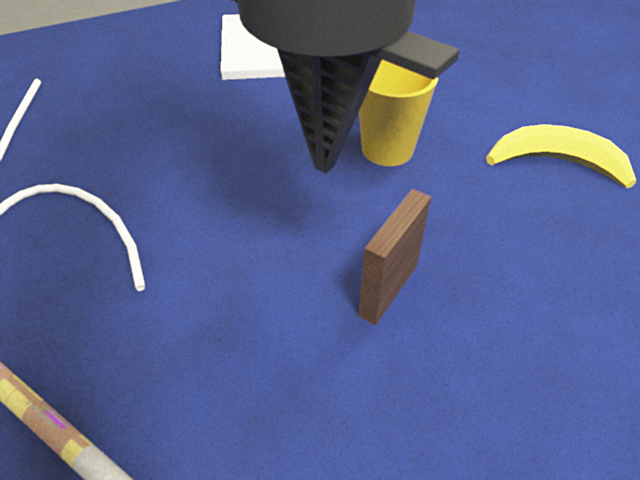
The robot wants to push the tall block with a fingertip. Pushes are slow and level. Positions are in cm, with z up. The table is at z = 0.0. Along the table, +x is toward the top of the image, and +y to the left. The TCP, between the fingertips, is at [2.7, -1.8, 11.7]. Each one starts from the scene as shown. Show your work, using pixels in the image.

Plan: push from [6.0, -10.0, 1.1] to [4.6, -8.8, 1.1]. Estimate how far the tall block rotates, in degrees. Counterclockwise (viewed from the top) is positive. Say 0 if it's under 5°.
Center of mass: [393, 258]
Path: [428, 244] to [414, 258]
The line of the push goes through the center of mass.
That leaves almost no lever to turn it.
Answer: 0

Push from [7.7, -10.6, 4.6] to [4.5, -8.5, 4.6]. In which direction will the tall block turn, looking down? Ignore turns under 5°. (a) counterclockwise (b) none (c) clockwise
Center of mass: [393, 258]
Path: [439, 196] to [416, 227]
Looking along the push, its line passes 0.3 cm left of the center of mass.
That leaves almost no lever to turn it.
Answer: b

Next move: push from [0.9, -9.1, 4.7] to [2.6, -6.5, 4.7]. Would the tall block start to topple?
Center of mass: [393, 258]
Path: [433, 265] to [391, 246]
The push is 4.7 cm up, and the edge of the base is 0.7 cm past the center of mass.
Tipping takes table friction over about 0.1, and most tables have more.
Answer: Yes.

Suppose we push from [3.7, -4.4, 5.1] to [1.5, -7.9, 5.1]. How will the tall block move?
Center of mass: [393, 258]
Path: [360, 230] to [413, 254]
The push is 5.1 cm up, and the edge of the base is 0.7 cm past the center of mass.
Tipping takes table friction over about 0.1, and most tables have more.
Answer: It starts to tip over.

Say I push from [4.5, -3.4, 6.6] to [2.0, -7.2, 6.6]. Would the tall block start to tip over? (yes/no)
Center of mass: [393, 258]
Path: [345, 207] to [405, 234]
The push is 6.6 cm up, and the edge of the base is 0.7 cm past the center of mass.
Tipping takes table friction over about 0.1, and most tables have more.
Answer: yes

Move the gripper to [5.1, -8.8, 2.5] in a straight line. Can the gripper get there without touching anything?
Path of the gripper's tip: [324, 167] to [415, 240]
Height above the table: 11.7 cm to 2.5 cm
After 7.2 cm, a finger hits the tall block at [400, 203].
Answer: No.
